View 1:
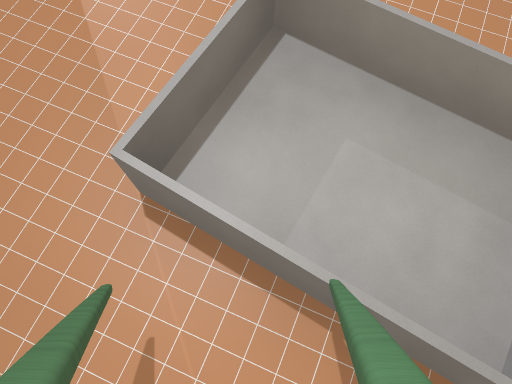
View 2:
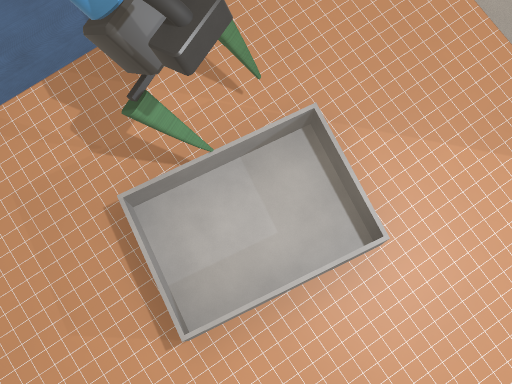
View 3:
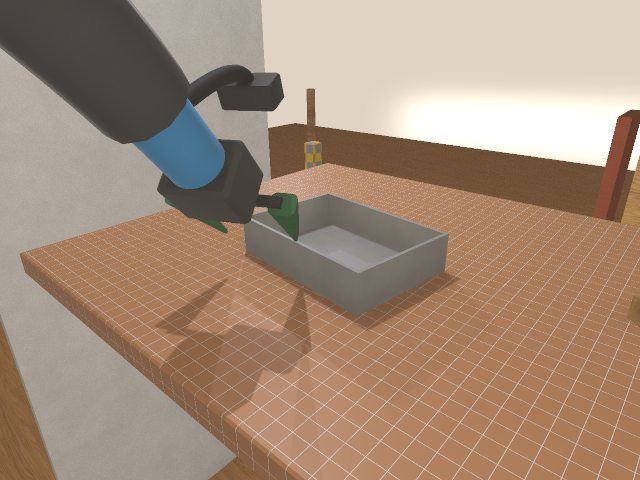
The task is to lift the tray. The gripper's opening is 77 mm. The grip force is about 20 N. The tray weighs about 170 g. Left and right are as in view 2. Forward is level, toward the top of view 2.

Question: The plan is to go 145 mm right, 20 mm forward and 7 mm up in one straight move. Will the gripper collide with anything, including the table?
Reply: No.
